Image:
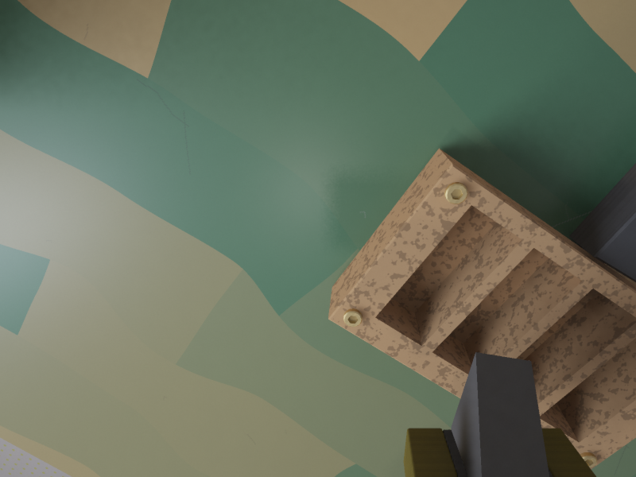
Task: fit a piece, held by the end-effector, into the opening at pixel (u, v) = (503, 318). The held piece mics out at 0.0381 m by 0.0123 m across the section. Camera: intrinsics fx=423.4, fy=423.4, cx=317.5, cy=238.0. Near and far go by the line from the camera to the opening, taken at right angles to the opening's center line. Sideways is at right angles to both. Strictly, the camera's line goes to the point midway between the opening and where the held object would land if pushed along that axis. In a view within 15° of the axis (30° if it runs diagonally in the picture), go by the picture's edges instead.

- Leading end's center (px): (486, 397)
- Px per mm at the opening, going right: 3.6
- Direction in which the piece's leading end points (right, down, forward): [0.23, -0.64, 0.73]
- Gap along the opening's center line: 19.5 mm
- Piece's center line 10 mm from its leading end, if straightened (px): (497, 427)
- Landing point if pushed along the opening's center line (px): (469, 351)
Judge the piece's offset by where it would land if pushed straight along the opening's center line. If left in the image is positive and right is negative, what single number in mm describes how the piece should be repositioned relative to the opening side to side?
-12.9 mm
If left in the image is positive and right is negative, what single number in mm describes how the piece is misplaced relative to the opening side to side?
+12.9 mm
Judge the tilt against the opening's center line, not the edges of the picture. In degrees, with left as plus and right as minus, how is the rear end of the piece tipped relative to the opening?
+15.8°
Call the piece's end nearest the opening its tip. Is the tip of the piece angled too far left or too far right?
Too far right
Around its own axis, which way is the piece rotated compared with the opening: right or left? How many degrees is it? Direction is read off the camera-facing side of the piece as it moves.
32.7° left
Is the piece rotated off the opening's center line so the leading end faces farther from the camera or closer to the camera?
Closer
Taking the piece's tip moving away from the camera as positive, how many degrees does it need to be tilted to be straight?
12.4°
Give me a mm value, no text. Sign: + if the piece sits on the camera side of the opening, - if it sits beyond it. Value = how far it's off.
-7.1
